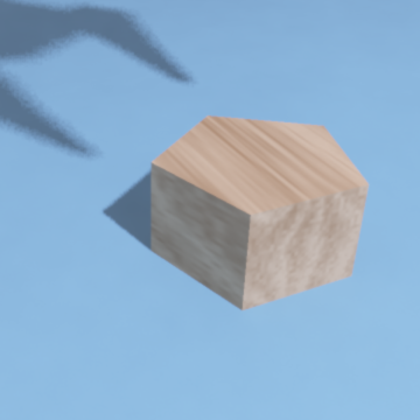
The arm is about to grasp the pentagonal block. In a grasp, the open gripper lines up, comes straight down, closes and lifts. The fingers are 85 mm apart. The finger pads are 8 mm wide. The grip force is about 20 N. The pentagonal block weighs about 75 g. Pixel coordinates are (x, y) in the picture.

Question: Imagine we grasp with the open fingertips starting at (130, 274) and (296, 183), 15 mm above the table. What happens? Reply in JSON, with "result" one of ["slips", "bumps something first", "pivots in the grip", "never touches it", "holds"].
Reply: {"result": "bumps something first"}
